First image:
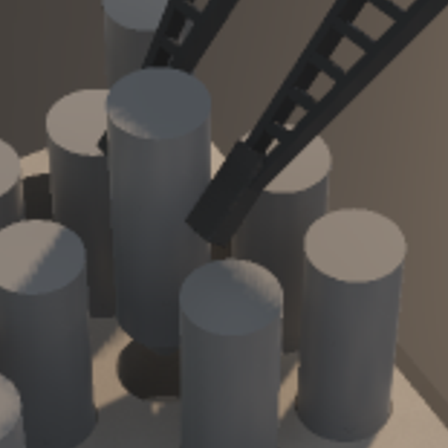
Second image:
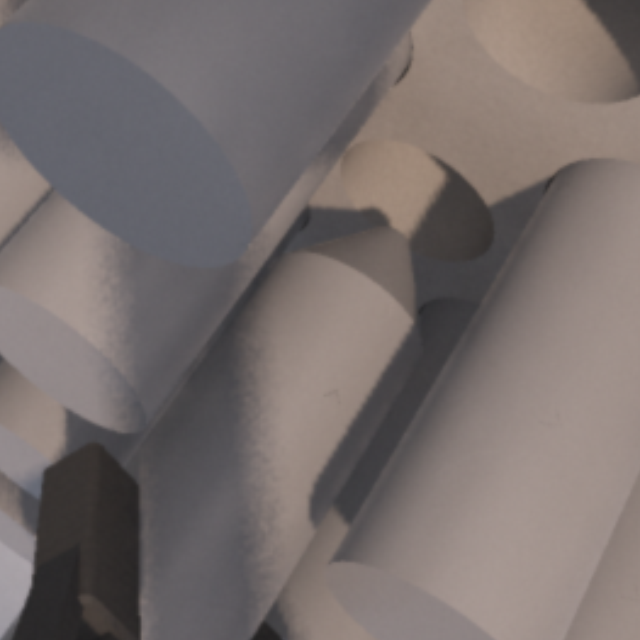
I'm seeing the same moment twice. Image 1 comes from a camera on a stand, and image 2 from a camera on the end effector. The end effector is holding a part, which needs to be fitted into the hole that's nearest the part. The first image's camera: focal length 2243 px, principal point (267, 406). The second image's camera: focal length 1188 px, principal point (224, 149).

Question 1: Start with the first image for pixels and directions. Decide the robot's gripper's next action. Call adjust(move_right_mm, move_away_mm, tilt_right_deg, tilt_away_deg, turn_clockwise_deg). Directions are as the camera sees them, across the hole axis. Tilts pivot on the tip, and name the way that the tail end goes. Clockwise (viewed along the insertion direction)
adjust(-0.2, 0.1, 0, 0, 0)
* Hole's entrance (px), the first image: (164, 366)
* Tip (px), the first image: (164, 349)
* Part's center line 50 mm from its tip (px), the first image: (161, 207)
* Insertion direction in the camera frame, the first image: [-0.02, 0.64, 0.77]
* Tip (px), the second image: (394, 237)
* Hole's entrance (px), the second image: (415, 202)
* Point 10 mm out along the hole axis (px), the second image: (381, 253)
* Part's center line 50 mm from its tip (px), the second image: (194, 538)
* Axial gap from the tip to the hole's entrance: 0.007 m
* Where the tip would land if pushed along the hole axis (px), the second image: (416, 203)
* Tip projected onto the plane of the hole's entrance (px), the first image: (165, 366)
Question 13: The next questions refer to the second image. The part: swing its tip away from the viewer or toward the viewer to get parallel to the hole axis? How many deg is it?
0°
